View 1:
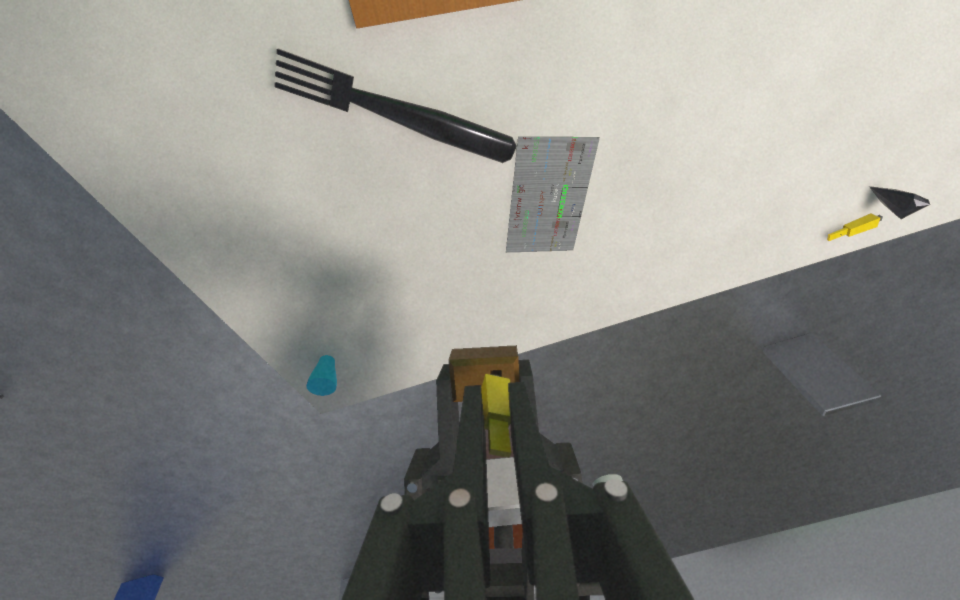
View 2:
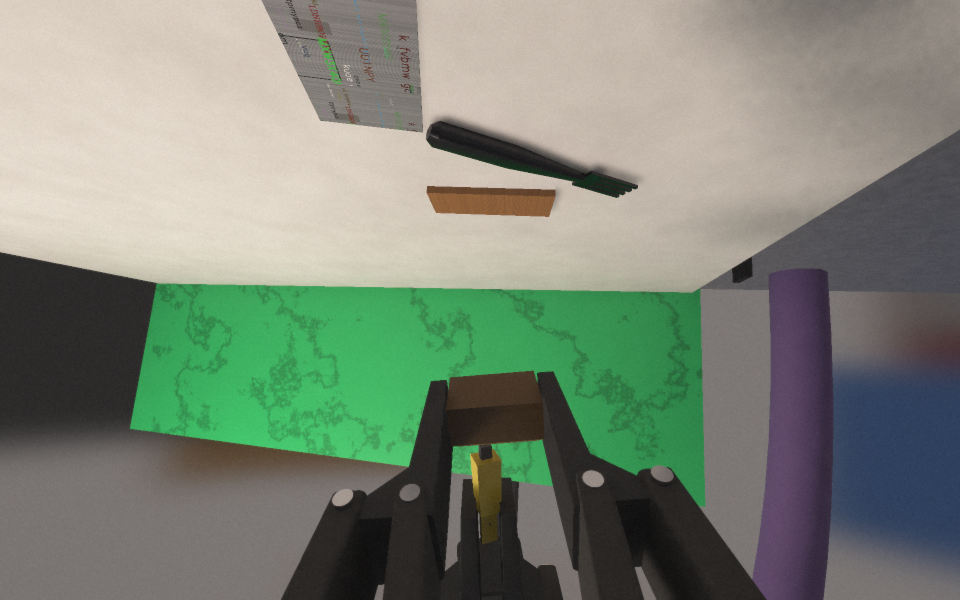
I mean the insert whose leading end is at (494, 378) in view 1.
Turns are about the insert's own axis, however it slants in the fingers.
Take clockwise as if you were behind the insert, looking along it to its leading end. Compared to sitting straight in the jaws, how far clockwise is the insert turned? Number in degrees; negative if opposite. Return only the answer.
19
